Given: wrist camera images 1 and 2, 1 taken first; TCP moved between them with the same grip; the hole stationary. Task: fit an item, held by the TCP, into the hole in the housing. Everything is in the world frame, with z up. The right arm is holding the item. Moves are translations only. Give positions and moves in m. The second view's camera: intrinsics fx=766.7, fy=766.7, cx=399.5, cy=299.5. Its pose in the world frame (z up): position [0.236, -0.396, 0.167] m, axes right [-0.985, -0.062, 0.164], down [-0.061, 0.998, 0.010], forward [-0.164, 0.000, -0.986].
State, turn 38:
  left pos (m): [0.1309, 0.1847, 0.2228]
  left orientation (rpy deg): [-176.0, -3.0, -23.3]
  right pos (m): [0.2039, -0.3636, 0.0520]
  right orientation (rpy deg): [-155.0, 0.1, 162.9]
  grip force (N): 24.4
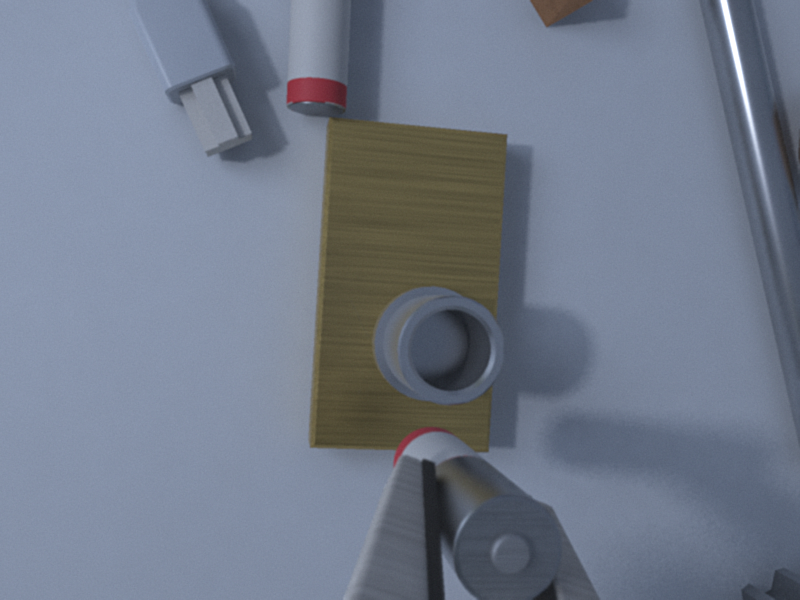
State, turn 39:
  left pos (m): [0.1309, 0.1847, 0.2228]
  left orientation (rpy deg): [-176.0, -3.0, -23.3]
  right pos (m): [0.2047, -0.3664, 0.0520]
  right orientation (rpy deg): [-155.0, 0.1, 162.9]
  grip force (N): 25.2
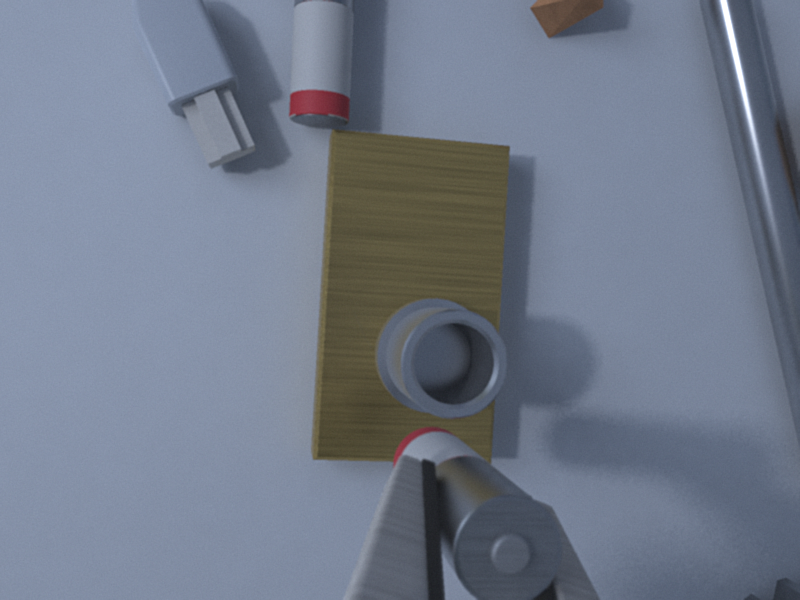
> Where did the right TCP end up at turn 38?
[0.2039, -0.3636, 0.0520]

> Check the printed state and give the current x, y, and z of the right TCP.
[0.2047, -0.3664, 0.0520]

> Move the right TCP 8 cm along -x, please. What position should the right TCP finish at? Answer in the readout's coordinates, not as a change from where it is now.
[0.1247, -0.3664, 0.0520]
